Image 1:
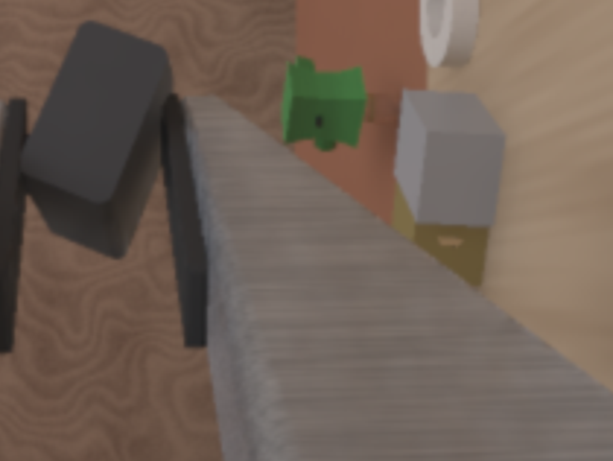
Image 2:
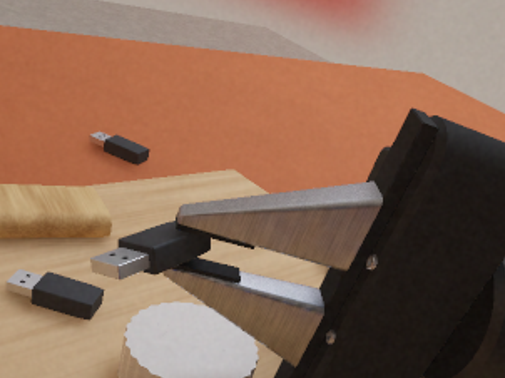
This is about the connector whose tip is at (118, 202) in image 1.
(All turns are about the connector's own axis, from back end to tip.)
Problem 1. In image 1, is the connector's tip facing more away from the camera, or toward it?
away

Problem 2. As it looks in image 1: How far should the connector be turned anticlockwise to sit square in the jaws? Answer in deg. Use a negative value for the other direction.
24

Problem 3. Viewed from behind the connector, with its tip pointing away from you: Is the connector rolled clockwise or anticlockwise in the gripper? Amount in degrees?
24 degrees clockwise

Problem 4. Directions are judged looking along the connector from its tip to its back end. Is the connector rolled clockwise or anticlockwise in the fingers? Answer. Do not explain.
anticlockwise

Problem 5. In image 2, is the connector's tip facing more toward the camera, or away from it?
toward
